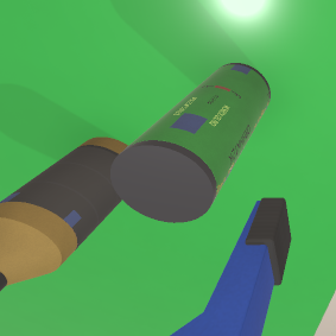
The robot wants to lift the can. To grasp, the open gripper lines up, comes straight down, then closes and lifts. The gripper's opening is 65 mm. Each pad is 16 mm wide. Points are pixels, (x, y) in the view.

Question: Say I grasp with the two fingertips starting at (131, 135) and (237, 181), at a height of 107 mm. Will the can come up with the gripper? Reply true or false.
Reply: true
